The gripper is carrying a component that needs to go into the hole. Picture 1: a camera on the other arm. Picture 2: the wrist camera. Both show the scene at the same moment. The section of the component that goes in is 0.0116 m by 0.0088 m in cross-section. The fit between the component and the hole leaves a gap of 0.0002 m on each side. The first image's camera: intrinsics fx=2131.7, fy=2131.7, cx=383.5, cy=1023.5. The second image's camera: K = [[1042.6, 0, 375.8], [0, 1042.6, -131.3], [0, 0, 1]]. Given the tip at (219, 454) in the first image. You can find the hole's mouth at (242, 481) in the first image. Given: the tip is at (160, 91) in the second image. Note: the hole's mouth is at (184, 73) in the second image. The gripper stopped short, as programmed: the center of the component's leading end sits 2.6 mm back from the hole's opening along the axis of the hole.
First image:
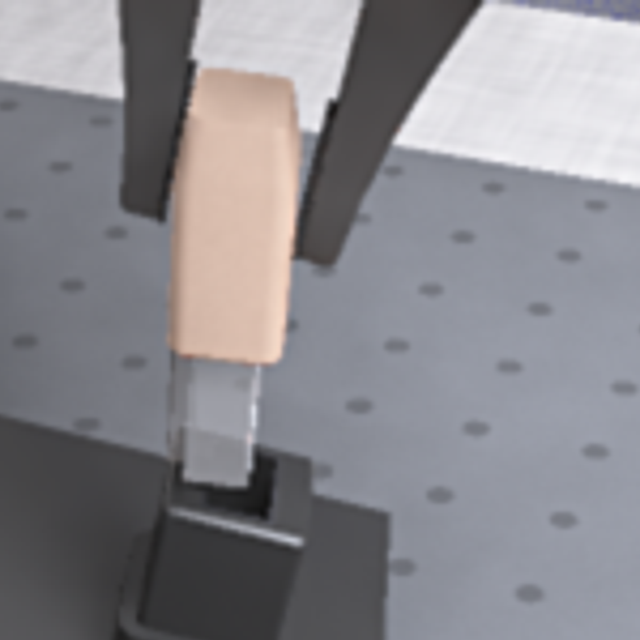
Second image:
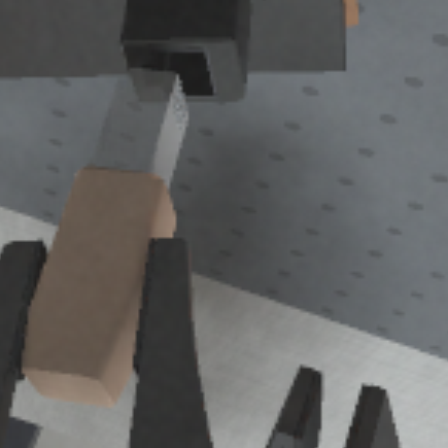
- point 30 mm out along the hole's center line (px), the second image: (159, 289)
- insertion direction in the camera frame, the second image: [-0.02, -0.74, 0.67]
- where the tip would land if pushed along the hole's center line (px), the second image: (163, 74)
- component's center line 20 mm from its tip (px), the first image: (231, 282)

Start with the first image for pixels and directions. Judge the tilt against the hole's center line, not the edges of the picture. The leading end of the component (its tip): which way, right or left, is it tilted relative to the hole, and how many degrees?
Right, 9°

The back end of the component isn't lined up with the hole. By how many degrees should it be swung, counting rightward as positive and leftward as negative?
+9°
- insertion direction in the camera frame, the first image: [-0.27, 0.64, 0.72]
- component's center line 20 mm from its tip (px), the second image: (118, 229)
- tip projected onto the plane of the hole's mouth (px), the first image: (214, 475)
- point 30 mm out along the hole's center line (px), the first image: (308, 229)

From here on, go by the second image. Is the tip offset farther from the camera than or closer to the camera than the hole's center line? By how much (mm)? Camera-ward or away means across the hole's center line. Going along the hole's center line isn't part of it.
0.7 mm farther

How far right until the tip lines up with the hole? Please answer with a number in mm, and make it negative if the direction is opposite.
2.9

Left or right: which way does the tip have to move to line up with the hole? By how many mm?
2.9 mm right
